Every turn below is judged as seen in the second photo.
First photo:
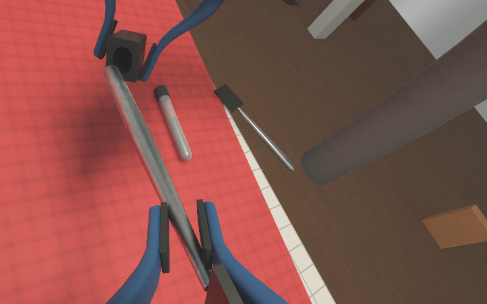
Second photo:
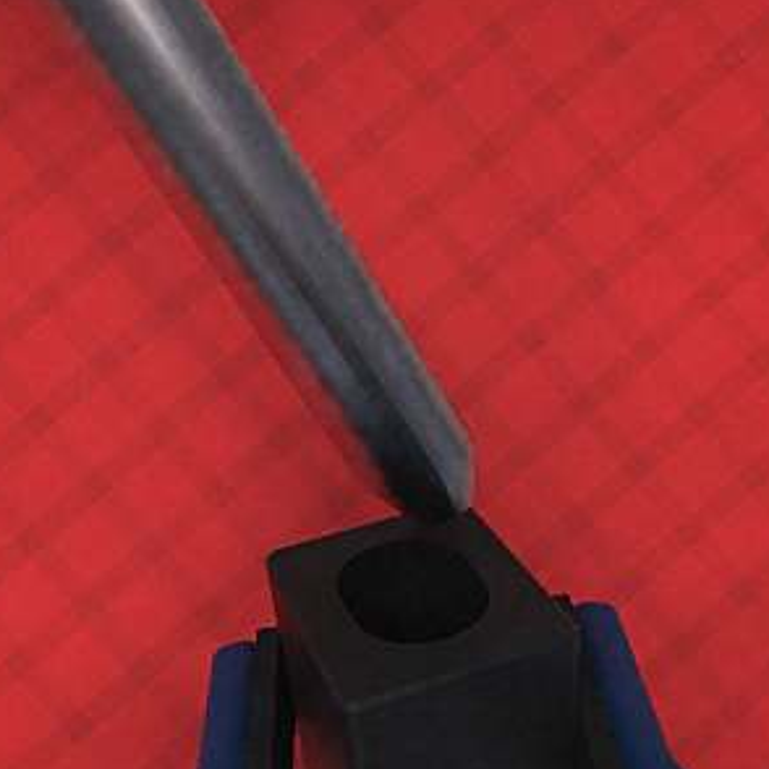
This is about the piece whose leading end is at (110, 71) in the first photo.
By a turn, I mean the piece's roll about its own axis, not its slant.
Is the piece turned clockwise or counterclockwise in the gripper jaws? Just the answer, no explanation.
Clockwise
